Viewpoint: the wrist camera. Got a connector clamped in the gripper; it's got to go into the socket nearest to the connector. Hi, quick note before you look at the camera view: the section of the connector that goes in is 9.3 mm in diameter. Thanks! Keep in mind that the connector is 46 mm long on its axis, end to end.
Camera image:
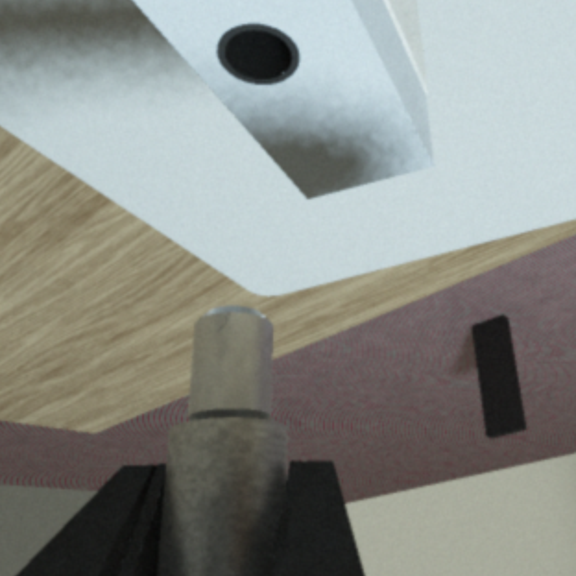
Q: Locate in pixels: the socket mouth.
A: [258, 55]

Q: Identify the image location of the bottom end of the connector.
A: [234, 315]

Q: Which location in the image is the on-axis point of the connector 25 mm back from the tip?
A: [224, 533]

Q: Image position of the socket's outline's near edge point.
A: [260, 30]

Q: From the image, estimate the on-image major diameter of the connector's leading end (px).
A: 54 px

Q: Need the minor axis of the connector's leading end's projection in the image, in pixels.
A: 19 px

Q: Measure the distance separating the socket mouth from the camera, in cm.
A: 10.4 cm

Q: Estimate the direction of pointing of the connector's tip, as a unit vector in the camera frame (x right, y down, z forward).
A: [-0.07, -0.91, 0.41]

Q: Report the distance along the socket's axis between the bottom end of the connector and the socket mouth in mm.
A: 40 mm

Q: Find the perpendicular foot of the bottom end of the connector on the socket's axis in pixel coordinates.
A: [251, 304]

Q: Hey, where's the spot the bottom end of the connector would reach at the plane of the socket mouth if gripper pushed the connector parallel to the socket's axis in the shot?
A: [245, 71]

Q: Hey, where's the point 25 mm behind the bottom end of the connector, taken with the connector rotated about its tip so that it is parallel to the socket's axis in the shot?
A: [225, 532]

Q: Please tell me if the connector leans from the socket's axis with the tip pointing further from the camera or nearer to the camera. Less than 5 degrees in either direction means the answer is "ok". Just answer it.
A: ok

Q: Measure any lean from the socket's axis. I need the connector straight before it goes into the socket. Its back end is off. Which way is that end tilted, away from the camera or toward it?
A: Away from the camera.

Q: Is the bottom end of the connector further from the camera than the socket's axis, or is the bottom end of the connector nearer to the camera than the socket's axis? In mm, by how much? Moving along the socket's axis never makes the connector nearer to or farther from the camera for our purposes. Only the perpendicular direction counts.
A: further, 3 mm

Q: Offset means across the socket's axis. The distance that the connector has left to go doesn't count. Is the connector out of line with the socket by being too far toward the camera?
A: No
